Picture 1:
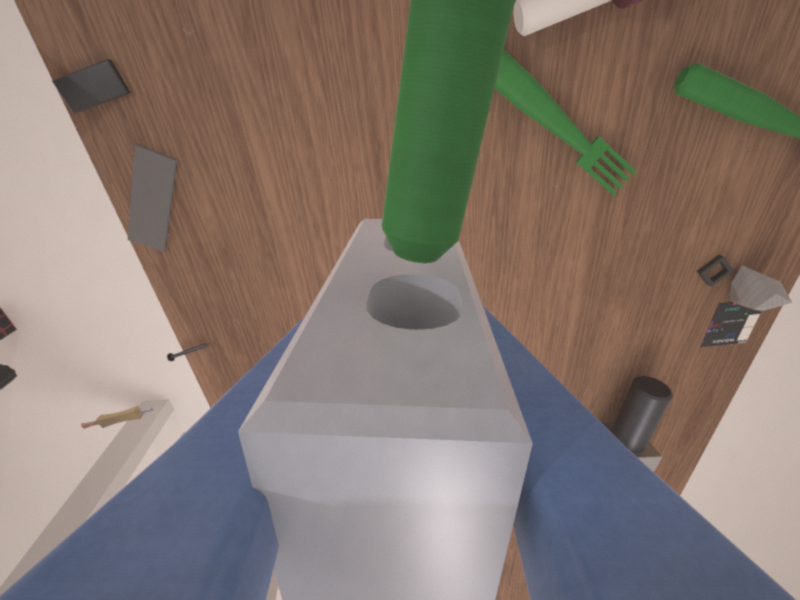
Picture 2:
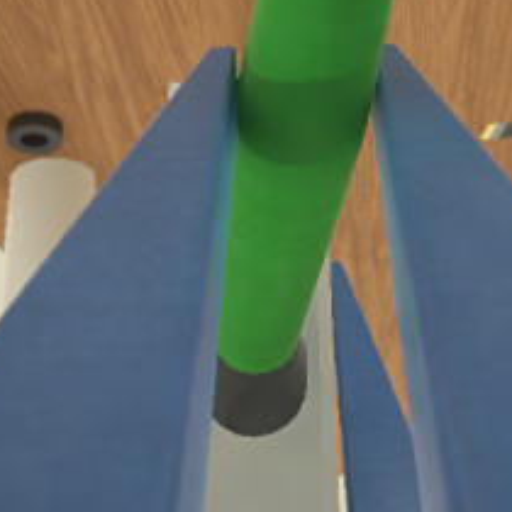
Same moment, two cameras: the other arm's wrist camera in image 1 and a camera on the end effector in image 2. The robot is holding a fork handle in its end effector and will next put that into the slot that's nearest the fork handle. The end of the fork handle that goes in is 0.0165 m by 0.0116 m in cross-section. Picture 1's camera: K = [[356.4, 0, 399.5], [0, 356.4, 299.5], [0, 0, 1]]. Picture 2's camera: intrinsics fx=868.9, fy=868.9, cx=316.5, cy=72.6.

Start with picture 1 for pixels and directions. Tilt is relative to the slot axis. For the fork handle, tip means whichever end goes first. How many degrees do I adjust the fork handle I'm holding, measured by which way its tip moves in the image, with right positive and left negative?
8.2°
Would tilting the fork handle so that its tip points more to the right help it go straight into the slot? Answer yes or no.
yes
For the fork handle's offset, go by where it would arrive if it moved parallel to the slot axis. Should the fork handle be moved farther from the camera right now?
No
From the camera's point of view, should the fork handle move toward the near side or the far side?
Toward the near side.
